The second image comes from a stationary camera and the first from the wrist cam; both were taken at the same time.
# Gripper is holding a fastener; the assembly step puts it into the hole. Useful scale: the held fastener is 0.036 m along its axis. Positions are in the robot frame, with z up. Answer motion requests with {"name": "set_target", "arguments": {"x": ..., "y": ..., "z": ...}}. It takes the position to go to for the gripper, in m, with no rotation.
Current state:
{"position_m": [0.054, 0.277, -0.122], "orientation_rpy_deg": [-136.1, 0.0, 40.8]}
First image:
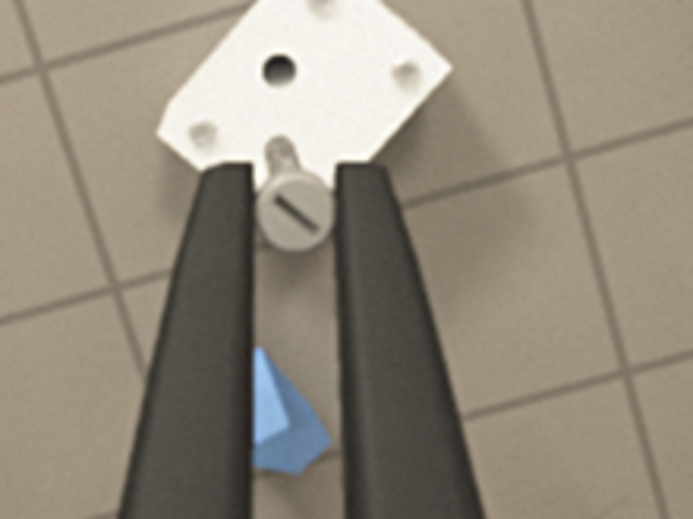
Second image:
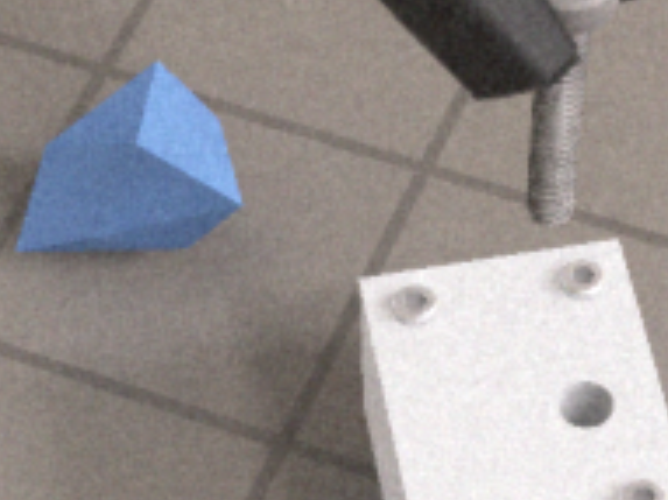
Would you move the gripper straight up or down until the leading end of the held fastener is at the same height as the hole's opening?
{"name": "set_target", "arguments": {"x": 0.054, "y": 0.277, "z": -0.150}}
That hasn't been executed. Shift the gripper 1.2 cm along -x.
{"name": "set_target", "arguments": {"x": 0.042, "y": 0.277, "z": -0.122}}
